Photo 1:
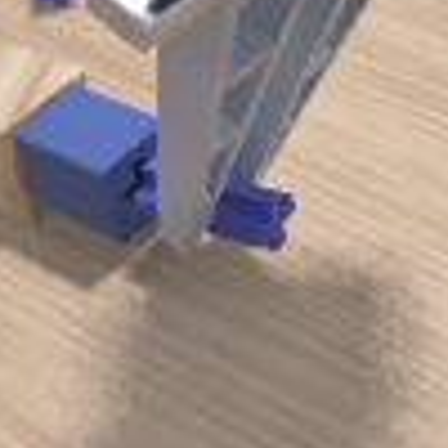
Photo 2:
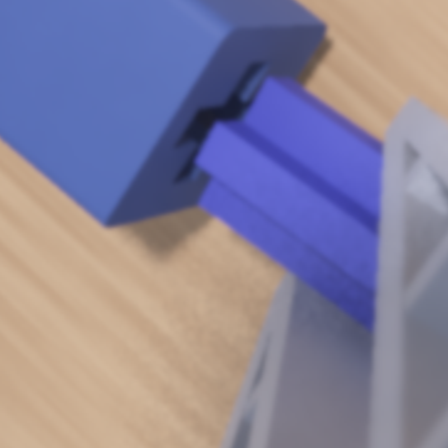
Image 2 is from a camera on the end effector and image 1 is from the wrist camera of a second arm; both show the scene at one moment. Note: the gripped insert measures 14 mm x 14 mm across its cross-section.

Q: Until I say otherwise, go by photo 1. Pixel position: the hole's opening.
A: (145, 182)

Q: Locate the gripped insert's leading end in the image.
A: (153, 186)

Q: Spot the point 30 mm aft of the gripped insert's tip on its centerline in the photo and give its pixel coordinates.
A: (261, 216)

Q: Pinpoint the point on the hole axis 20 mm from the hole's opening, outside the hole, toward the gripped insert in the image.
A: (210, 212)

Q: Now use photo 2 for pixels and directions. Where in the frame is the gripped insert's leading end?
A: (244, 140)

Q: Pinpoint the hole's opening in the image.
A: (221, 122)

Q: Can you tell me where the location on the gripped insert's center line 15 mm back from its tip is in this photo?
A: (367, 229)

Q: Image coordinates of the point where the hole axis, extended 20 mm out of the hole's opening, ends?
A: (382, 254)

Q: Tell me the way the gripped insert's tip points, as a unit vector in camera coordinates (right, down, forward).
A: [-0.79, -0.55, 0.27]

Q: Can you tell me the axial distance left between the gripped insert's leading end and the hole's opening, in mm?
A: 2.8 mm

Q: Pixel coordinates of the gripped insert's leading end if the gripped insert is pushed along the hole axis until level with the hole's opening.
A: (221, 122)

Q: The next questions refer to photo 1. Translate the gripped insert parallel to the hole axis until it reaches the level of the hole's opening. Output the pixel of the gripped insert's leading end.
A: (145, 182)

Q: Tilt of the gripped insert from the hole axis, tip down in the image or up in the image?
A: Down

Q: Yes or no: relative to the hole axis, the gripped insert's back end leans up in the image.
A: Yes
